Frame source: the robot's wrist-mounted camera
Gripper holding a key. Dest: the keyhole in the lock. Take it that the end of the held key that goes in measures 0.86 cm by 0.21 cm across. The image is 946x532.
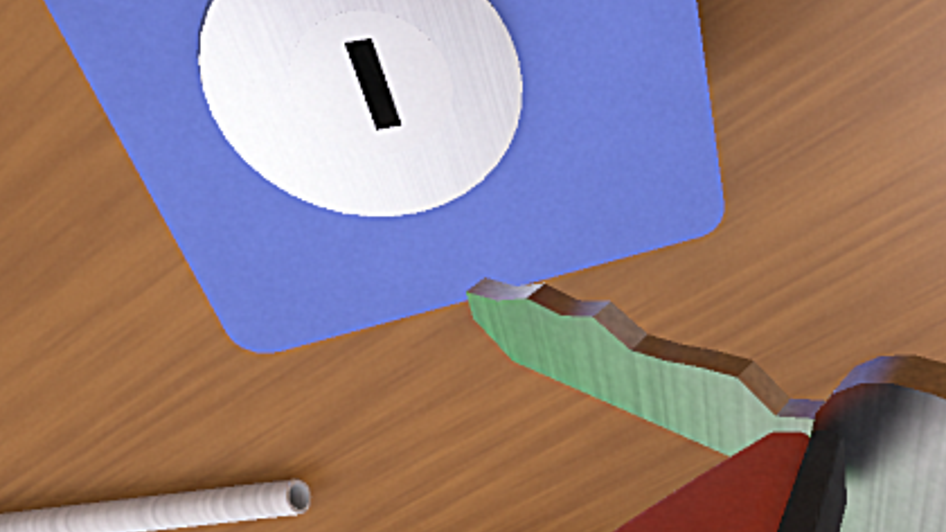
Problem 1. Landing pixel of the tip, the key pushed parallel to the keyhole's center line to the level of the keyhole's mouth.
(376, 93)

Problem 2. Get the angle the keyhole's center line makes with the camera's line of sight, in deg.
21.2

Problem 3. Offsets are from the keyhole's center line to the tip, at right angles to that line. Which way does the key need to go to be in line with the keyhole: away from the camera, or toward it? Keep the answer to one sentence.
It needs to go toward the camera.

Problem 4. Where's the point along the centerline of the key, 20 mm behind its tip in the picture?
(702, 393)

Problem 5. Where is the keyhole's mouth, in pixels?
(374, 85)

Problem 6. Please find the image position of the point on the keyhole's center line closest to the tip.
(476, 287)

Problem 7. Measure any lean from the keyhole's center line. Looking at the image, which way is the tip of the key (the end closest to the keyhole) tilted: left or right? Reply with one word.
left

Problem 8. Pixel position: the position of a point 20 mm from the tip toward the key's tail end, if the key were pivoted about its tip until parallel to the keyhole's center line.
(555, 450)

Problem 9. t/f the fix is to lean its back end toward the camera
true

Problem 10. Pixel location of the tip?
(479, 297)
